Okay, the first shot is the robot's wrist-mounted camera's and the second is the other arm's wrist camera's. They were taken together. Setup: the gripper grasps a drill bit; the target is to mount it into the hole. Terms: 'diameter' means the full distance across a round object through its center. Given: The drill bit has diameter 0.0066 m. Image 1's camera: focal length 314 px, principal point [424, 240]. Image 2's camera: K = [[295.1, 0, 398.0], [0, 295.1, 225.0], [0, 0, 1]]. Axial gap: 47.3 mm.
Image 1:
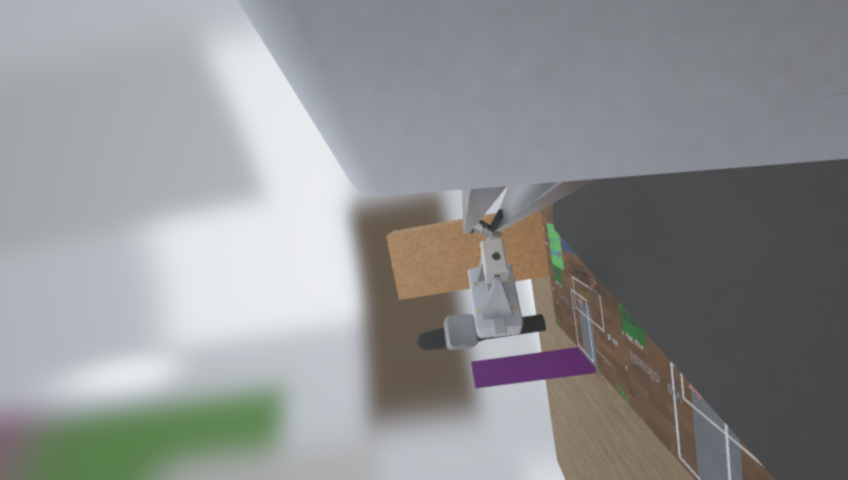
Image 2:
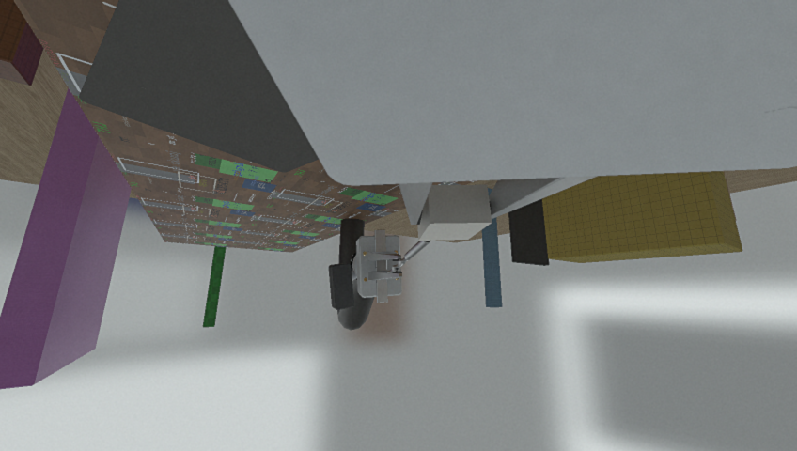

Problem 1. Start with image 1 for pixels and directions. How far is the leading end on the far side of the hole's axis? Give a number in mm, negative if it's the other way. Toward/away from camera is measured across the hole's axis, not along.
+0.6
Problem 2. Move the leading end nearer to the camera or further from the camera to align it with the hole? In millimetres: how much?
0.6 mm nearer
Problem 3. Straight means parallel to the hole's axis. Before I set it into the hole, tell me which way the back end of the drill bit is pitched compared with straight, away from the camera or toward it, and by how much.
Toward the camera by 19°
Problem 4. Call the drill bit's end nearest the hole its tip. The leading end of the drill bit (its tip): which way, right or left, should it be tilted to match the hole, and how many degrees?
Left, 6°
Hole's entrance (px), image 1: [496, 256]
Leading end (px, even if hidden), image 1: [497, 234]
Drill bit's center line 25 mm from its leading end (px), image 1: [493, 232]
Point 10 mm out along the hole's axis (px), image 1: [496, 252]
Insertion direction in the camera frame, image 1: [0.19, 0.35, 0.92]
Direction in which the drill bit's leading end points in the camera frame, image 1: [0.33, 0.03, 0.94]
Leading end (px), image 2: [427, 239]
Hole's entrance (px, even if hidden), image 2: [439, 222]
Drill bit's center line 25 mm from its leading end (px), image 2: [413, 251]
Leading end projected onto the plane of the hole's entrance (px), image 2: [440, 222]
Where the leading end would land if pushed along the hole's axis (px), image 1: [496, 255]
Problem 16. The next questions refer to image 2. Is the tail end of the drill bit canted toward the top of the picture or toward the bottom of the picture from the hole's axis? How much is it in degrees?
11 degrees down
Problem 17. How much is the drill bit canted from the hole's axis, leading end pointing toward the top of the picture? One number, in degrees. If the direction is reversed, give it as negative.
+11
